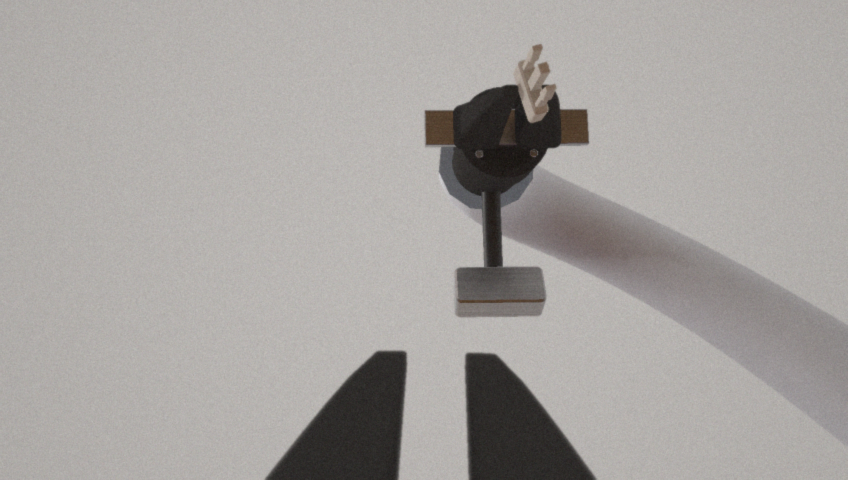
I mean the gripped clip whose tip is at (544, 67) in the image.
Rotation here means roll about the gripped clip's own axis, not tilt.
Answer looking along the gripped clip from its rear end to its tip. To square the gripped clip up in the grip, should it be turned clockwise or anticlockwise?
Anticlockwise
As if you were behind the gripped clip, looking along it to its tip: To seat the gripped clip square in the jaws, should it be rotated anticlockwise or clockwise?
Anticlockwise
